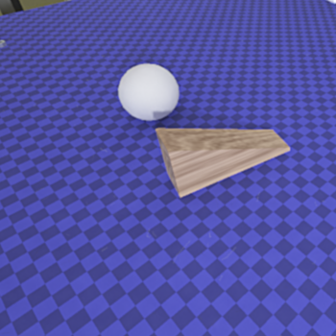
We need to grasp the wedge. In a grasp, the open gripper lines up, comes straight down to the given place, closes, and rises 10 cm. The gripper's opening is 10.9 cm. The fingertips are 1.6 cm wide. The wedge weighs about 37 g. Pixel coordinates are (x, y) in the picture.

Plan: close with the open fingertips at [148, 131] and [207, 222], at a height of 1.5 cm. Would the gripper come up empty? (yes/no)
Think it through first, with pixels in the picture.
Way in: clear.
The fingers overlap it by 2.9 cm from their tips.
Width at the pads: 2.7 cm
Once gripped, the pads press on it head-on.
Weight: about 37 g
Center of mass: [213, 154], 3.1 cm horizontally from the middle of where it's gripped
The pads can hold that.
Answer: no
